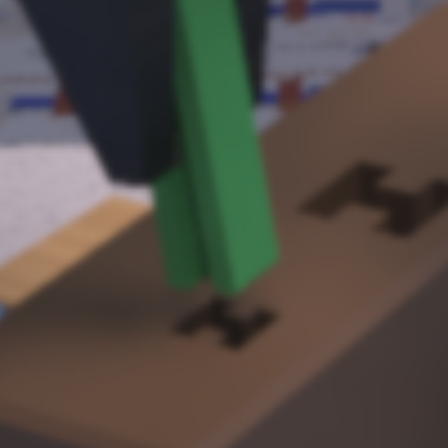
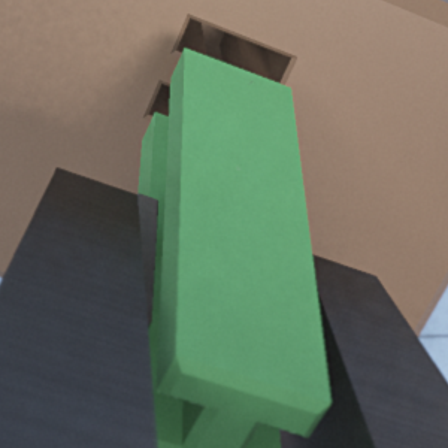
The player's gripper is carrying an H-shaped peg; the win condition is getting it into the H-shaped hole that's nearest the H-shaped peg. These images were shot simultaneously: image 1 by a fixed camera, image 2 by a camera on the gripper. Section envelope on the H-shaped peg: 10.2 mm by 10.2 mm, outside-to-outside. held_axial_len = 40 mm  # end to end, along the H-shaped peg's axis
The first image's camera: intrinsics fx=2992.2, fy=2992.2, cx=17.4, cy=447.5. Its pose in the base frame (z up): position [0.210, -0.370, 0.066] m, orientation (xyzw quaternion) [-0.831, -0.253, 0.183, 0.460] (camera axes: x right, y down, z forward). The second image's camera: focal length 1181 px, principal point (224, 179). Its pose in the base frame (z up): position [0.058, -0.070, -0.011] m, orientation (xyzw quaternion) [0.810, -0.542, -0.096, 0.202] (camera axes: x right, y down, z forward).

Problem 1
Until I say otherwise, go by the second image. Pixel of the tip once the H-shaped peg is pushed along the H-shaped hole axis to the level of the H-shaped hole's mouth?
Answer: (212, 86)
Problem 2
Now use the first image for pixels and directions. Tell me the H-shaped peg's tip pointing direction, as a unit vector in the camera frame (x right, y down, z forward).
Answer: [0.20, 0.88, 0.43]
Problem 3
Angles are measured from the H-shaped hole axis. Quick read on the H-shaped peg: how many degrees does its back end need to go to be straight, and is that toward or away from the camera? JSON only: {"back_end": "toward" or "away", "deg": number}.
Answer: {"back_end": "toward", "deg": 4}
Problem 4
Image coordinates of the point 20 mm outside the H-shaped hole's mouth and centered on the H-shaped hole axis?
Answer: (218, 179)
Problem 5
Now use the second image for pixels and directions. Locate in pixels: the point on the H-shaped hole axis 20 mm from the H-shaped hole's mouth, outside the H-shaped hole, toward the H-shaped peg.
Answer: (234, 178)
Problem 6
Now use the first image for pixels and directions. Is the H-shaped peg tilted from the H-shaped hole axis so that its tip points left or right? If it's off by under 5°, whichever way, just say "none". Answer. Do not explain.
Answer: right
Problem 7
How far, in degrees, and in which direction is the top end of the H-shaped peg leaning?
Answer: 8° to the left
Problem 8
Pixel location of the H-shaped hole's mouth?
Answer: (224, 321)
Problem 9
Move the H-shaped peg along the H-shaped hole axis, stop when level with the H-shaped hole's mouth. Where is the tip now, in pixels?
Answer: (226, 319)
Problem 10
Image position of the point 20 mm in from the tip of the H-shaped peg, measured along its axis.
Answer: (197, 130)
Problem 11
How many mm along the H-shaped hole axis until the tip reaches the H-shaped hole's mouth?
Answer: 6 mm
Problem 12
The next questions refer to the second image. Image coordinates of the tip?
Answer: (215, 110)
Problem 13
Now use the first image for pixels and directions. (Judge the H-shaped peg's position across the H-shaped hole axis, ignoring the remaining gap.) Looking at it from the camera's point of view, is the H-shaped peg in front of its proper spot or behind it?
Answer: behind
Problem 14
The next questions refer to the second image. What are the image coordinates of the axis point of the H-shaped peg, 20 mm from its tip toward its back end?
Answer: (217, 243)
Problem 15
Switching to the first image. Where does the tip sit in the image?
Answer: (224, 277)
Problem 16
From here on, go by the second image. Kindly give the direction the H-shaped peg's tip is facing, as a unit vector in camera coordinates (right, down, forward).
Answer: [-0.01, -0.56, 0.83]
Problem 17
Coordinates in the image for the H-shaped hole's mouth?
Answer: (219, 88)
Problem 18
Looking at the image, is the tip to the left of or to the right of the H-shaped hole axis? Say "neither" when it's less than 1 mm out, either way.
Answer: neither
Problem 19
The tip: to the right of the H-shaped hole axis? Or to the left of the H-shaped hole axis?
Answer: left
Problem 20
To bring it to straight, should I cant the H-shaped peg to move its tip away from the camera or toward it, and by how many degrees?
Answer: Tip away from the camera, 8°
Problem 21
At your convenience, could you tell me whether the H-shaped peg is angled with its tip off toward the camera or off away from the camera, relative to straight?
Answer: Toward
